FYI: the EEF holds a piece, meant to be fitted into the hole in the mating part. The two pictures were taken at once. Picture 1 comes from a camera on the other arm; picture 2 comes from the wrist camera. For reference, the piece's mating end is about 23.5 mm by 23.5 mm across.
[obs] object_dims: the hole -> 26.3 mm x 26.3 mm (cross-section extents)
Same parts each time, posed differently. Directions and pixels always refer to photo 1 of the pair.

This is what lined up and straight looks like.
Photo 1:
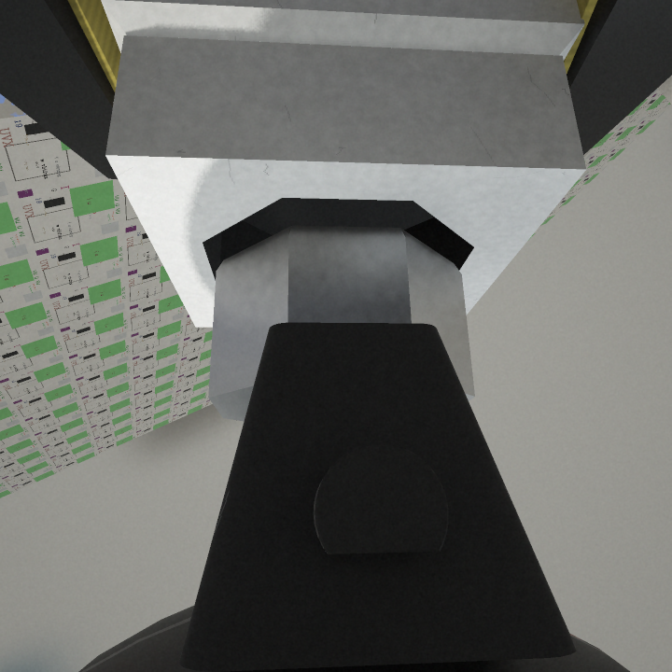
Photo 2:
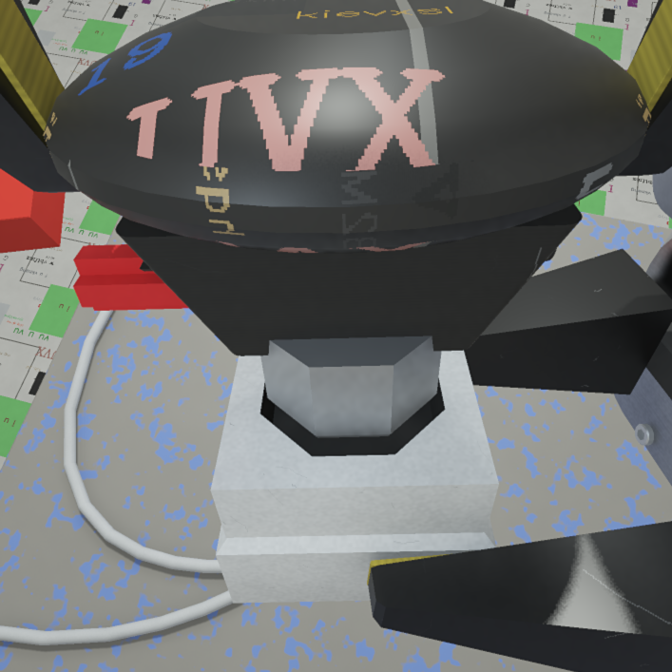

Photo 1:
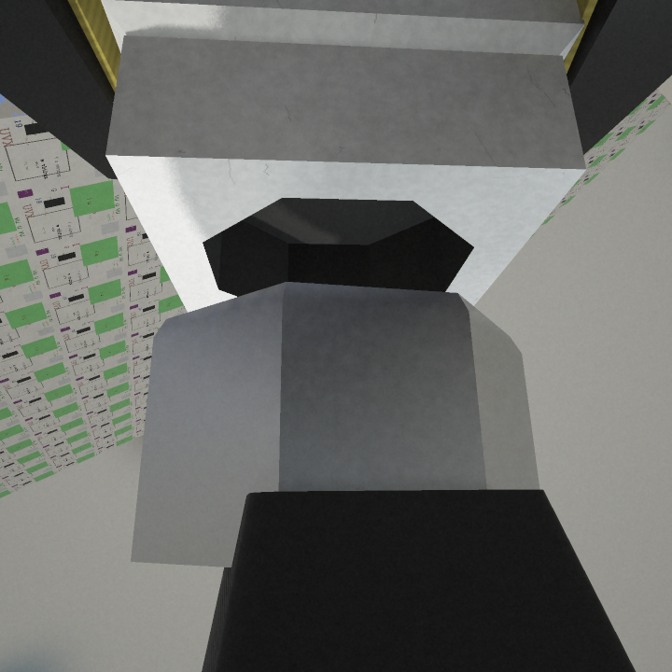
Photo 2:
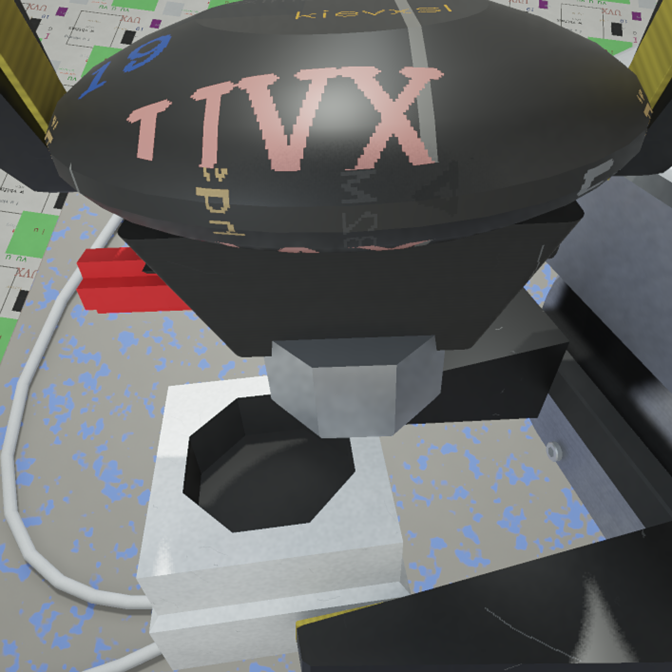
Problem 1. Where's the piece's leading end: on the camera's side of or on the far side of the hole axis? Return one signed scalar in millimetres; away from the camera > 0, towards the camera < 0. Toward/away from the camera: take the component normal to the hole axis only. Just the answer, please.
-14
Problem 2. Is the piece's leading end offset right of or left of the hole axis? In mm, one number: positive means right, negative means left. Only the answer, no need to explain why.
0
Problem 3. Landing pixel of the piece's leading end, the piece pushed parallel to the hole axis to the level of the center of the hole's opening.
(332, 191)

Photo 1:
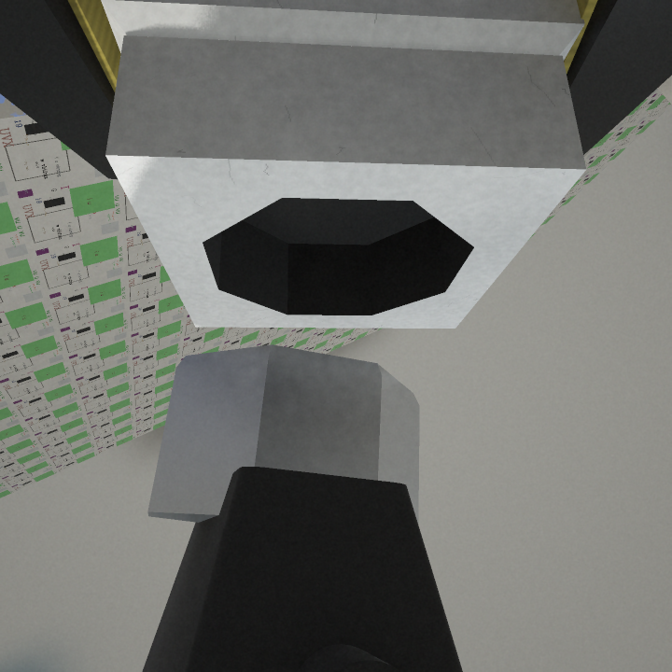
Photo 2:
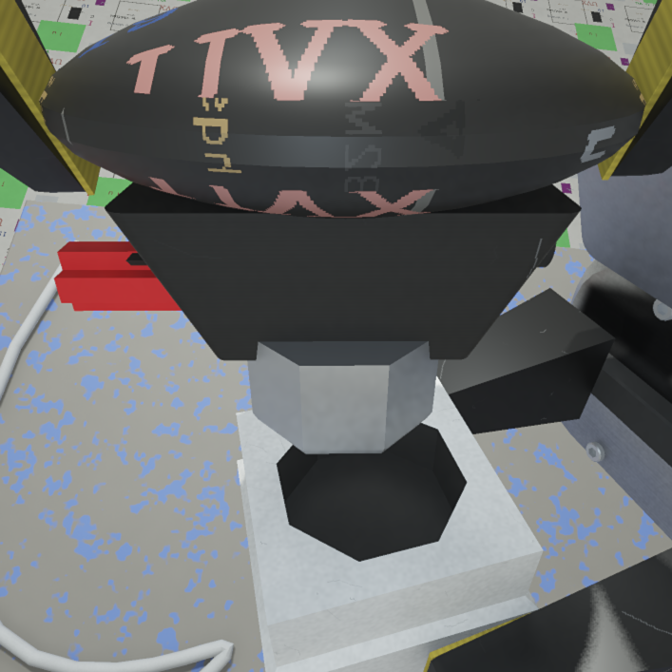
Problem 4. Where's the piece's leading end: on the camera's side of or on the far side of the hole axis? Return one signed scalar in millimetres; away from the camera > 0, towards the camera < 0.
3
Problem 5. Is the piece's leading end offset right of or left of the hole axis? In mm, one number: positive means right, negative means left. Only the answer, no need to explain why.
-4
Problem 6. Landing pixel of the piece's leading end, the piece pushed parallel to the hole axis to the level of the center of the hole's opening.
(295, 281)

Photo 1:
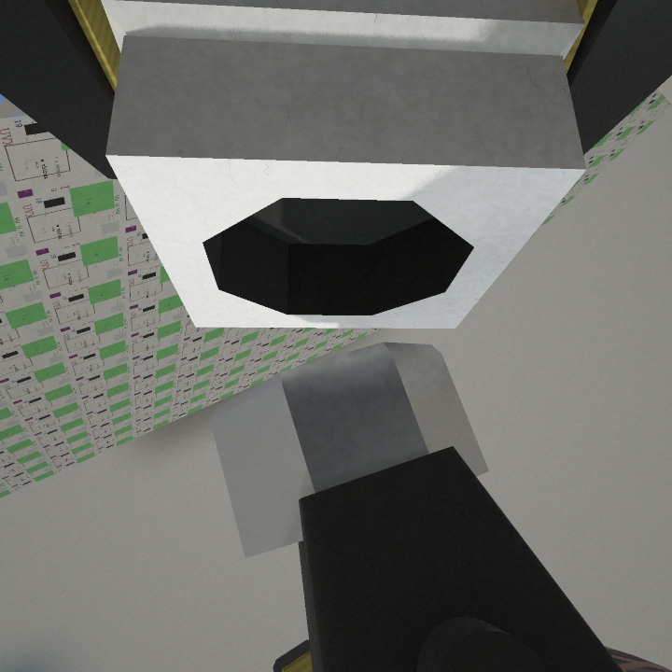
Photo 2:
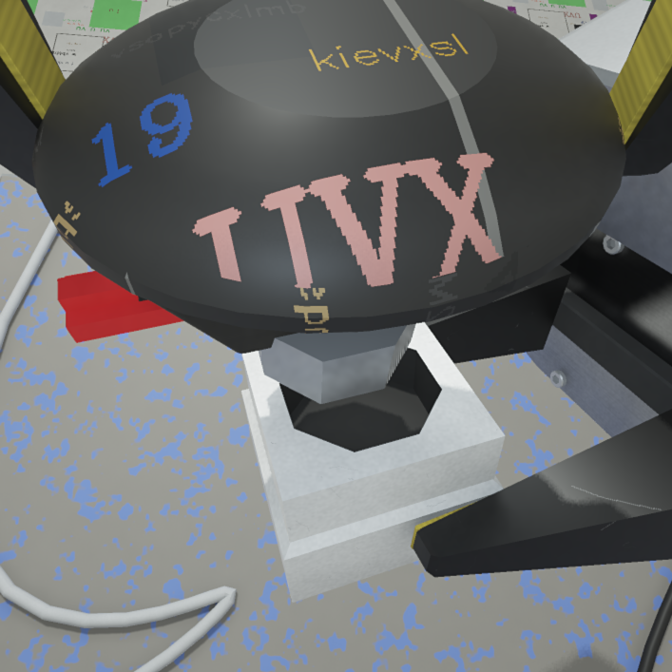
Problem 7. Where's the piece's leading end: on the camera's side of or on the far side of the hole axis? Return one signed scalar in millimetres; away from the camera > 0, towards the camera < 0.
4
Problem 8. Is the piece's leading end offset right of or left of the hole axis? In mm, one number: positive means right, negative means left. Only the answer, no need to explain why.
-2
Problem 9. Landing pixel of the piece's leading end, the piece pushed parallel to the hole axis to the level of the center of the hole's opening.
(322, 286)

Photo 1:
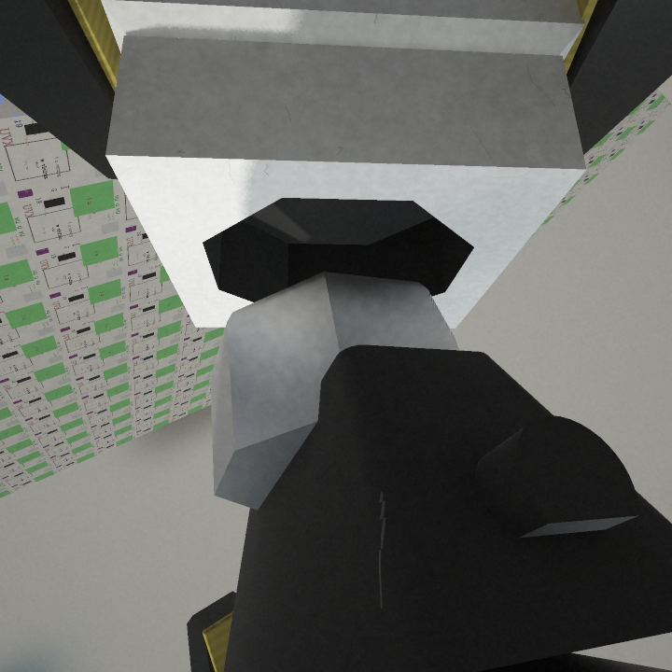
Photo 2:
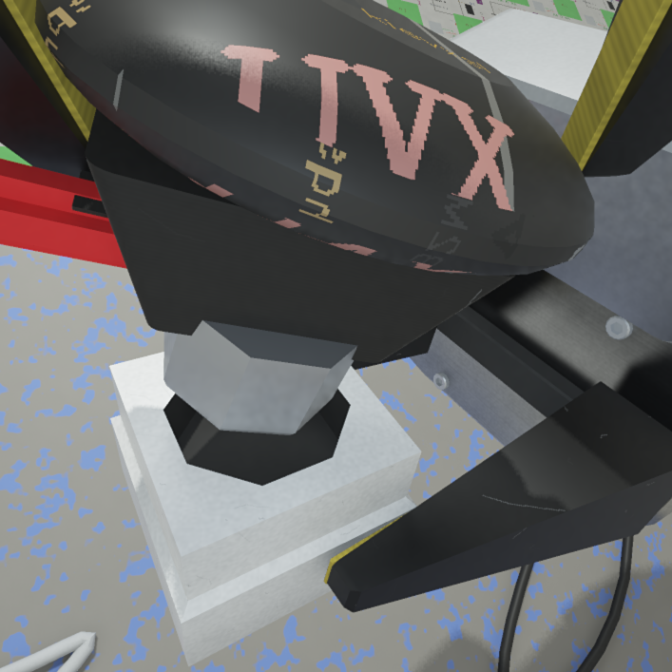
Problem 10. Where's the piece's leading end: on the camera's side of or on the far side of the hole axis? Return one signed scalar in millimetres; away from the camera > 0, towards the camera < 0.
2
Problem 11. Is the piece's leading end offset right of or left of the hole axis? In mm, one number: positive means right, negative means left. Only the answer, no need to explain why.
-1
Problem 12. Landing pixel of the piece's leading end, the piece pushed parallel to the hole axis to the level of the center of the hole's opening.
(330, 277)

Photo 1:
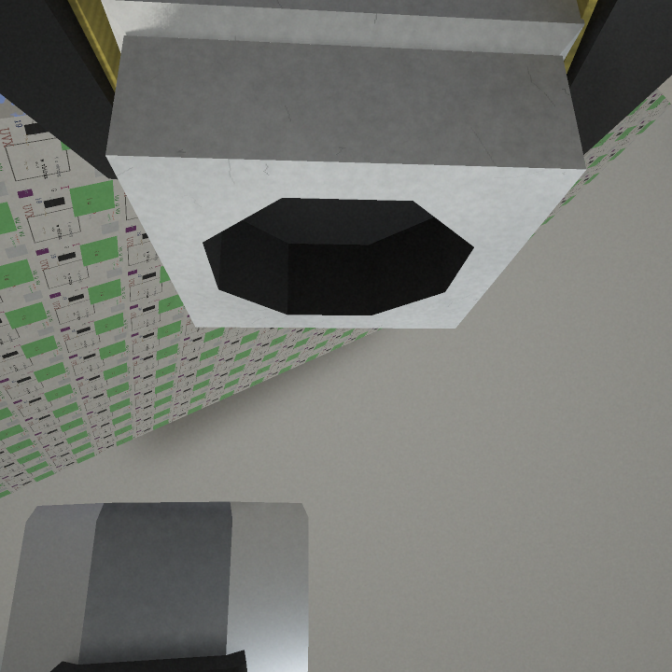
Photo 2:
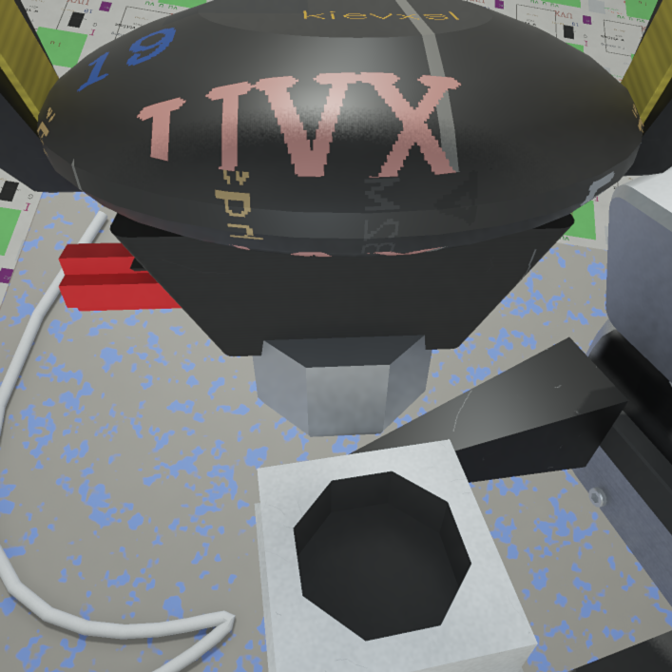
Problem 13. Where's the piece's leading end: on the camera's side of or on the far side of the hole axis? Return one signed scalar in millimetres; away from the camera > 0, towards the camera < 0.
5
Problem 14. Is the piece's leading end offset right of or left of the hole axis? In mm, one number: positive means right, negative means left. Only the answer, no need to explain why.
-15
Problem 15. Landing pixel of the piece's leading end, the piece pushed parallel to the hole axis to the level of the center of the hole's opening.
(196, 283)
